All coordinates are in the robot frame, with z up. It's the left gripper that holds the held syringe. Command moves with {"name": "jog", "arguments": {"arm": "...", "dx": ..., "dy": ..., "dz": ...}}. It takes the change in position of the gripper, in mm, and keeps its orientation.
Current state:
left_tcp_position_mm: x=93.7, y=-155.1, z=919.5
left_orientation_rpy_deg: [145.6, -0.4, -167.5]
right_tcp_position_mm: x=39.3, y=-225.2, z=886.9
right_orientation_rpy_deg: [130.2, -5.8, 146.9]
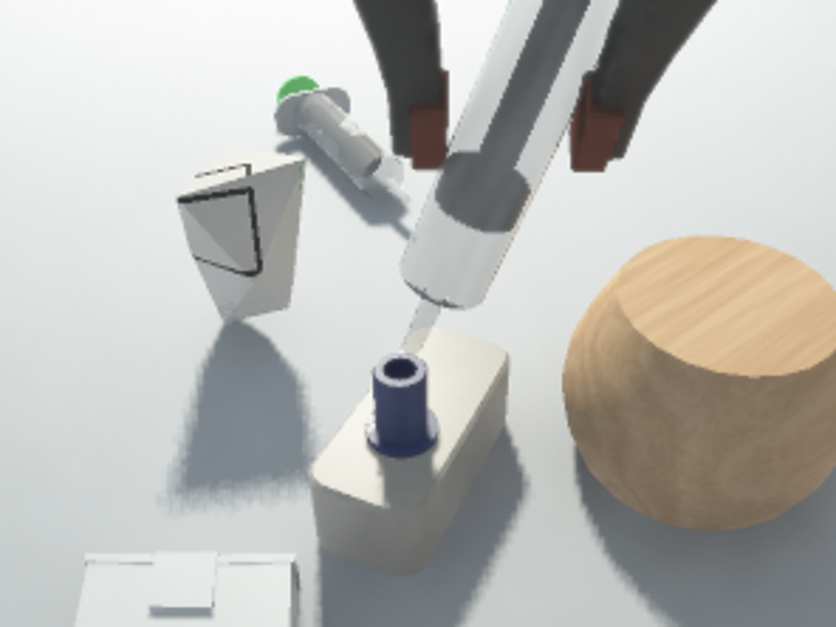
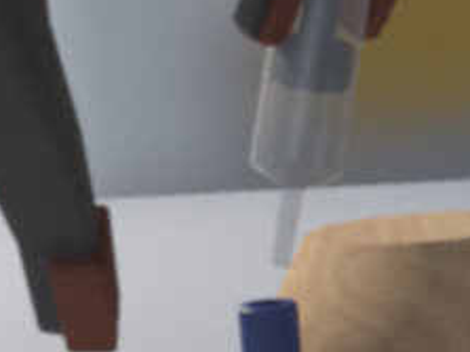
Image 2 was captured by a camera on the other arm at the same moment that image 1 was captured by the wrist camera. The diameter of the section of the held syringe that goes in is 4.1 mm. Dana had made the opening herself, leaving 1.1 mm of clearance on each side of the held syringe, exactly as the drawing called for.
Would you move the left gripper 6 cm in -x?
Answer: {"name": "jog", "arguments": {"arm": "left", "dx": -60.0, "dy": 0.0, "dz": 0.0}}
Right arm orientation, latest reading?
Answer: [130.2, -5.8, 146.9]
